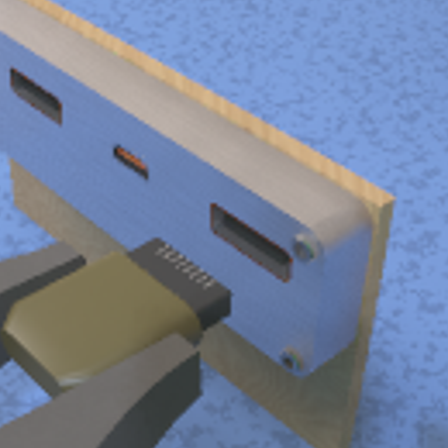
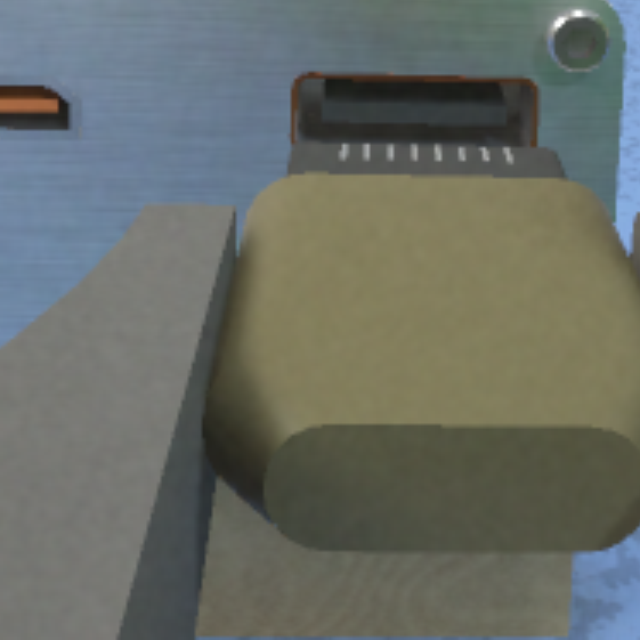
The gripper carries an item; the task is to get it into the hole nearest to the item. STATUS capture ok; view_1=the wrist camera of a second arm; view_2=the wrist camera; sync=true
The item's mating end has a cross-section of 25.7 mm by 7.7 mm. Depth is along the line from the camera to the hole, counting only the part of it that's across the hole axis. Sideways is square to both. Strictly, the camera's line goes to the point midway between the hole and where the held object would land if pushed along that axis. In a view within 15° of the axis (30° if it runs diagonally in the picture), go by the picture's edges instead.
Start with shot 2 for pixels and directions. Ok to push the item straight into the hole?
Yes. It's lined up and straight, so guide it straight in.

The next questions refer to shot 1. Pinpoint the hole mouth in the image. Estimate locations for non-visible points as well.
(249, 242)

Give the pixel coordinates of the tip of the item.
(193, 275)

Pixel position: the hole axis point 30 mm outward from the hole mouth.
(151, 298)

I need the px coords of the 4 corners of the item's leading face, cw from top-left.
(156, 234), (232, 291), (231, 316), (156, 260)

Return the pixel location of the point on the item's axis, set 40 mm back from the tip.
(48, 357)

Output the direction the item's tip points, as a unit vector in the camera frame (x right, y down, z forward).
[0.74, -0.38, 0.56]

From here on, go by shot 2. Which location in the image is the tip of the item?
(423, 182)

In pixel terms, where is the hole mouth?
(415, 116)

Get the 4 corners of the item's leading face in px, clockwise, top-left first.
(290, 141), (558, 147), (554, 223), (288, 218)

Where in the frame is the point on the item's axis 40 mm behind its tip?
(453, 444)

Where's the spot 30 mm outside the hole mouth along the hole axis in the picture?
(430, 241)

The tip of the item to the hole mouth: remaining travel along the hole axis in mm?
18 mm

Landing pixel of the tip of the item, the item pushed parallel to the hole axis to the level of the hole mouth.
(415, 116)

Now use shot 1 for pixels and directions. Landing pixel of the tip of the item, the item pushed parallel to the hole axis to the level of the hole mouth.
(249, 242)
